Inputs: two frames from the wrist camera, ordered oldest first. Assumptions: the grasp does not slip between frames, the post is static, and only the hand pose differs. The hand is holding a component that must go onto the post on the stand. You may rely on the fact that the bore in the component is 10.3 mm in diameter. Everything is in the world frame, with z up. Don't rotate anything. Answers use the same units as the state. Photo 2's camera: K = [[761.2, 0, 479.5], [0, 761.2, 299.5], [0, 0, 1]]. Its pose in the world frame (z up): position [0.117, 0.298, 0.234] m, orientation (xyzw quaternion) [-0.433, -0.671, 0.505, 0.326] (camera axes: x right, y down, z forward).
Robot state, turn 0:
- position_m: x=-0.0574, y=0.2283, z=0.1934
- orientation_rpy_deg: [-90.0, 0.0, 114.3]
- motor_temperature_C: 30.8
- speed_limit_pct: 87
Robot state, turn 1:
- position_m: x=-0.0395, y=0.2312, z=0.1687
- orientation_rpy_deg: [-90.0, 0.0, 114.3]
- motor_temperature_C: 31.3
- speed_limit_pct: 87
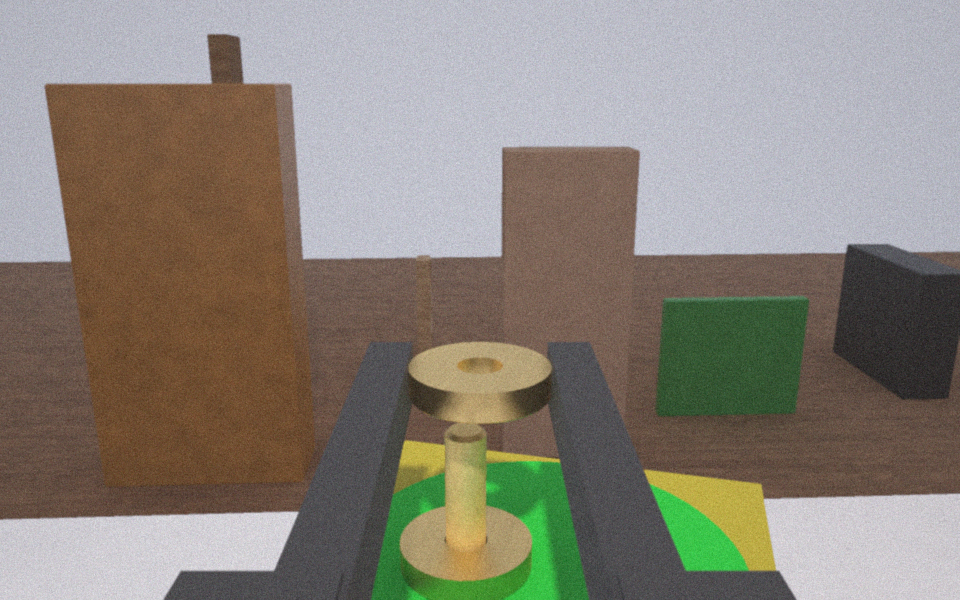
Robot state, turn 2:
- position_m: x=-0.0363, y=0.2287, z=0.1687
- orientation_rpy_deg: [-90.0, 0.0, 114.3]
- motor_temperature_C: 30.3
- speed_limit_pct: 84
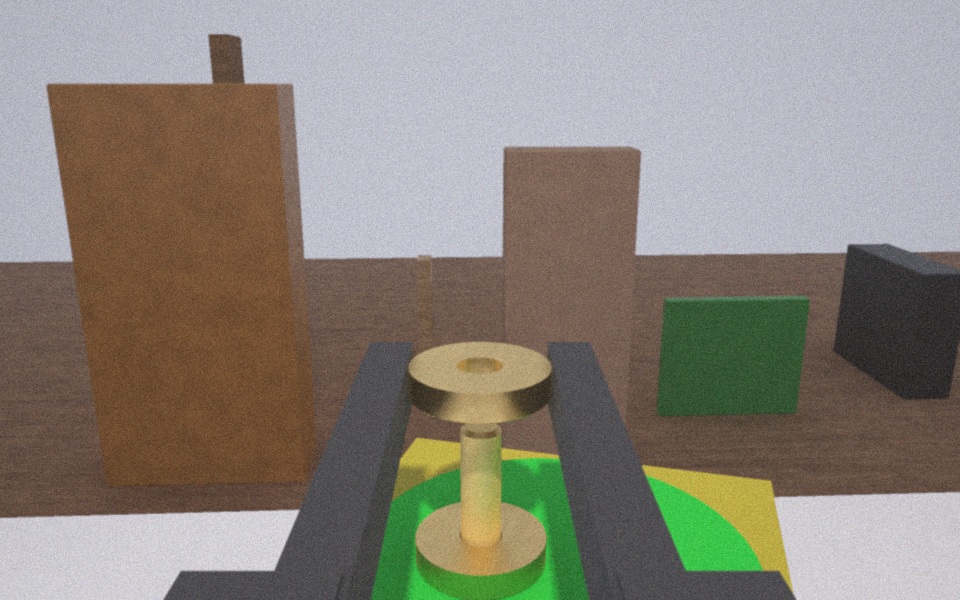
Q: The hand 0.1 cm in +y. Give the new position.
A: x=-0.0363, y=0.2297, z=0.1687
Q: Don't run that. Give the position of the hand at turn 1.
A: x=-0.0395, y=0.2312, z=0.1687
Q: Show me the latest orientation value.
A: [-90.0, 0.0, 114.3]
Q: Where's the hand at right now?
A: x=-0.0363, y=0.2287, z=0.1687
